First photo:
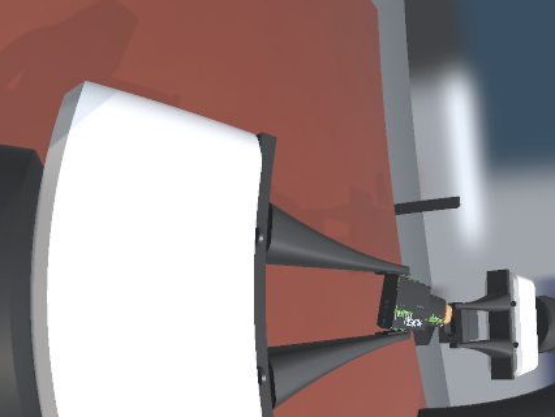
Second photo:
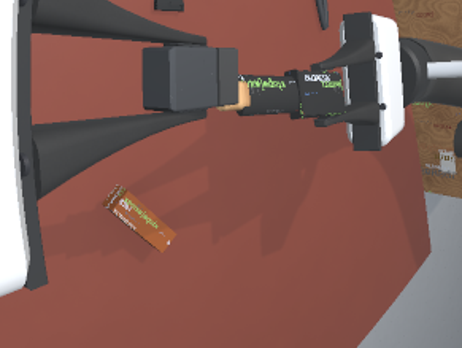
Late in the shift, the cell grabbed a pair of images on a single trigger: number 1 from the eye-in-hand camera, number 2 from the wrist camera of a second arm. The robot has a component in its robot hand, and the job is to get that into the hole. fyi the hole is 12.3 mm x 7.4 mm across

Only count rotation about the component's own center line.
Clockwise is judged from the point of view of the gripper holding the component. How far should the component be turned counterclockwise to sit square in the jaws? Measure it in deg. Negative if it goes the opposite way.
8

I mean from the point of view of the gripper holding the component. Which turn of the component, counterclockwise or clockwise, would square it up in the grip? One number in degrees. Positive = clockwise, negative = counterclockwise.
-8
